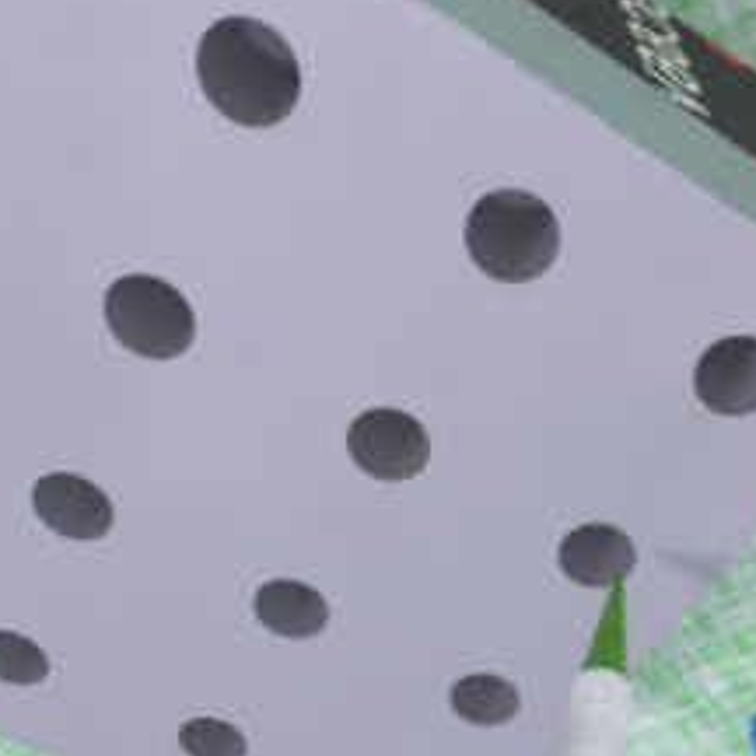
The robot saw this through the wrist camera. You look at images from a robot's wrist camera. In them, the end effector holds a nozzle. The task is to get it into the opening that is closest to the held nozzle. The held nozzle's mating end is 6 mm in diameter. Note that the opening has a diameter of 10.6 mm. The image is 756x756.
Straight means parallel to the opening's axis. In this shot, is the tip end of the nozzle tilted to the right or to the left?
It's tilted to the right.
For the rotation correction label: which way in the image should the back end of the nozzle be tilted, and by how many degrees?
Right, 5°
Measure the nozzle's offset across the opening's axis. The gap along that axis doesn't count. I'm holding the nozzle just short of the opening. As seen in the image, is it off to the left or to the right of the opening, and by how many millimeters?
To the right, 2.9 mm
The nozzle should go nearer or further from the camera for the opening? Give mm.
Further, 2.7 mm.
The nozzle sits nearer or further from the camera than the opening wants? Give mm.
Nearer, 2.7 mm.
